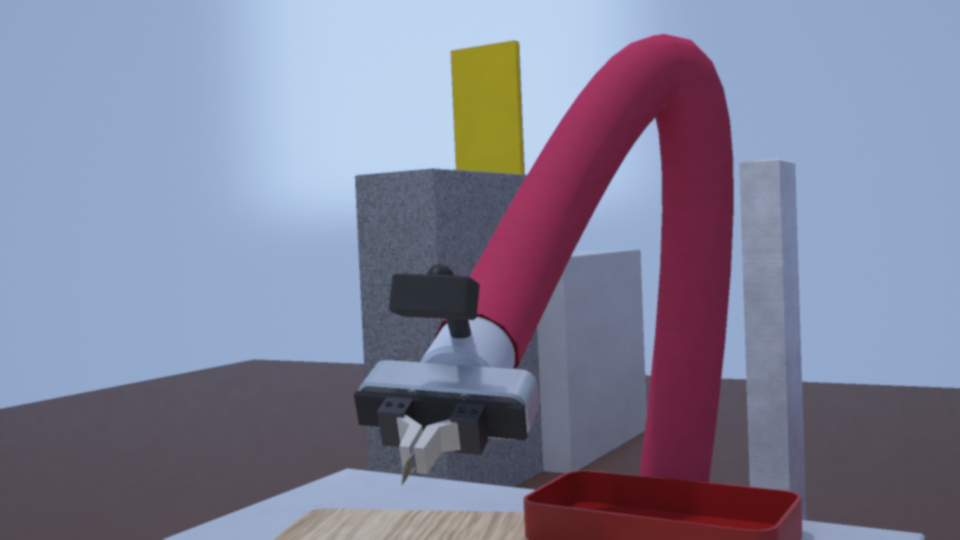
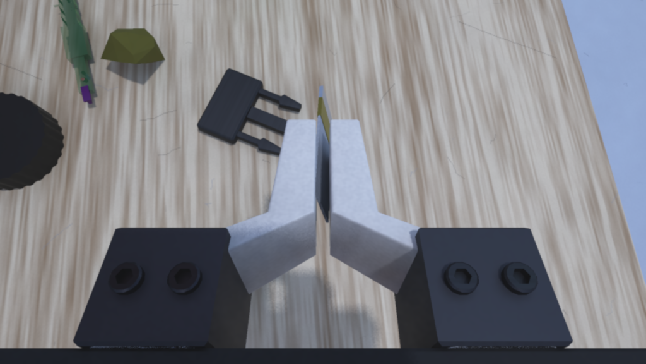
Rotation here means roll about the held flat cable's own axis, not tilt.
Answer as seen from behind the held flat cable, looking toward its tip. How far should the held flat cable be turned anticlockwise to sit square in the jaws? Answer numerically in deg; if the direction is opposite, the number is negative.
-12
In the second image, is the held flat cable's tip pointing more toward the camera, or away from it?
away
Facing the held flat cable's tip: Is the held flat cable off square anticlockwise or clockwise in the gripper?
clockwise
